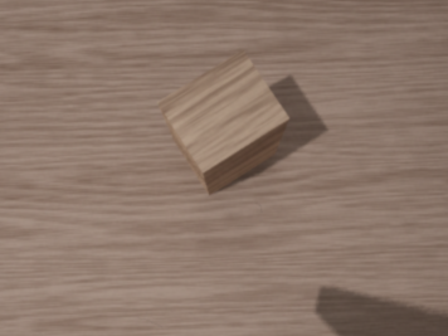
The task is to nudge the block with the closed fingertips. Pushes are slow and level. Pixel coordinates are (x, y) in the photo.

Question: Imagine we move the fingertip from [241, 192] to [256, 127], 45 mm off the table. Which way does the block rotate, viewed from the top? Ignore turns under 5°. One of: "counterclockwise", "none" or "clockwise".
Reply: counterclockwise

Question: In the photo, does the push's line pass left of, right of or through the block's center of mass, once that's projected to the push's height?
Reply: Right of it

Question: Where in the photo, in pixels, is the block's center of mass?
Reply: [223, 131]

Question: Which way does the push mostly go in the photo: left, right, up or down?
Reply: up
